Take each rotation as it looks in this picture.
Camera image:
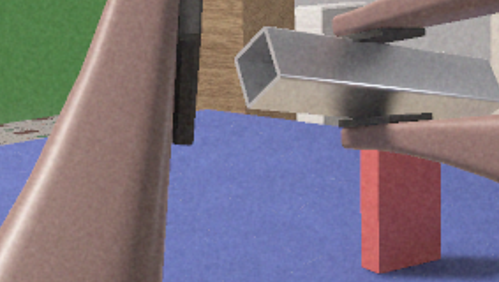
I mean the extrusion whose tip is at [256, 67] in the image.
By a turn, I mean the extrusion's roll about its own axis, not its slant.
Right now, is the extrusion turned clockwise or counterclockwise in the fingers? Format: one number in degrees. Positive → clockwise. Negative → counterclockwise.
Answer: -26
